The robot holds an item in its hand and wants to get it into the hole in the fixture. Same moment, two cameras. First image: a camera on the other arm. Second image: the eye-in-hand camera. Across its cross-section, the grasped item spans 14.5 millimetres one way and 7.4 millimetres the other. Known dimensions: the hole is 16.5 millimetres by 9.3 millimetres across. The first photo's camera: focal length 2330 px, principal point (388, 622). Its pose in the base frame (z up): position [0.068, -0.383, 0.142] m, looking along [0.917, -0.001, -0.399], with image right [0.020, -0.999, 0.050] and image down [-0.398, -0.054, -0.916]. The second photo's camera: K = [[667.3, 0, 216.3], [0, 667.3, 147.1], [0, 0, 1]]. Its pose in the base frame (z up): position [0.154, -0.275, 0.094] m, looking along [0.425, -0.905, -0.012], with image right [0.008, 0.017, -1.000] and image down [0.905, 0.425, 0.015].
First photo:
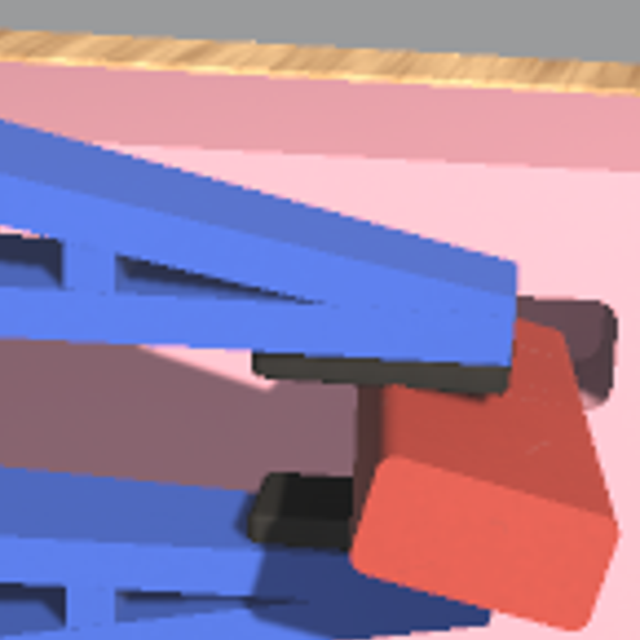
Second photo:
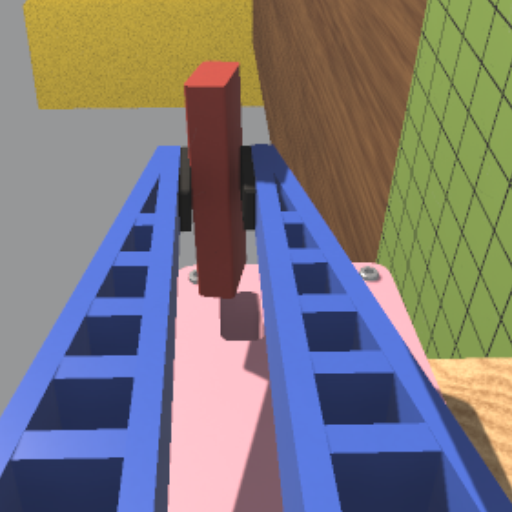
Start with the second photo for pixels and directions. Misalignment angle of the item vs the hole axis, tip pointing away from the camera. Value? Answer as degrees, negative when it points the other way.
-1
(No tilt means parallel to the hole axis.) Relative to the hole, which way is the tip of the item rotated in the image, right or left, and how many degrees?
Right, 2 degrees
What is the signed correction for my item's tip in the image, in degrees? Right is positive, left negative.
-2°
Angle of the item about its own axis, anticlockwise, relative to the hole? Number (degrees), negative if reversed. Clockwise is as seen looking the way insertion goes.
-14
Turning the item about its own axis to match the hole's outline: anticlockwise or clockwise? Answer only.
Anticlockwise
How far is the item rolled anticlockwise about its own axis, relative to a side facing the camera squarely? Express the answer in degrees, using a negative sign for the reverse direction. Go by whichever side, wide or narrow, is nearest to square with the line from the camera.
-14
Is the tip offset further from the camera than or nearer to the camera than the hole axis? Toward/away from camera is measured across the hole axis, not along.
Nearer
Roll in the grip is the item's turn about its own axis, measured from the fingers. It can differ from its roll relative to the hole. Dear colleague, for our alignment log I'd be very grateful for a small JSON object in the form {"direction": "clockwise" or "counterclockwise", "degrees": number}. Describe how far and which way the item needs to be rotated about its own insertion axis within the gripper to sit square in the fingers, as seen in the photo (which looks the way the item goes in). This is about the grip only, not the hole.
{"direction": "counterclockwise", "degrees": 14}
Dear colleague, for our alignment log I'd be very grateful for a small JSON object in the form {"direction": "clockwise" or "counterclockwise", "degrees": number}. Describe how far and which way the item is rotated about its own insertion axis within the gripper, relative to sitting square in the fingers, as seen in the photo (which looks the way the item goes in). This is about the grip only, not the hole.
{"direction": "clockwise", "degrees": 14}
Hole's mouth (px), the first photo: (513, 351)
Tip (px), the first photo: (461, 352)
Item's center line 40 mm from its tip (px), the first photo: (482, 524)
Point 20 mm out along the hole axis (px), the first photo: (521, 431)
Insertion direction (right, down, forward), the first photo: [0.02, -0.40, 0.92]
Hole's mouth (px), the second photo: (240, 315)
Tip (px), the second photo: (223, 276)
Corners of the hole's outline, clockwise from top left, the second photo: (219, 292), (259, 291), (265, 340), (220, 341)
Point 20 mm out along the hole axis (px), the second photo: (241, 238)
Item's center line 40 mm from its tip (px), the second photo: (213, 92)
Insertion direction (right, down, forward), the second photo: [0.01, 0.91, 0.43]
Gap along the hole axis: 14 mm
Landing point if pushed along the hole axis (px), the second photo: (223, 329)
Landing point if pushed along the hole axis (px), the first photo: (459, 301)
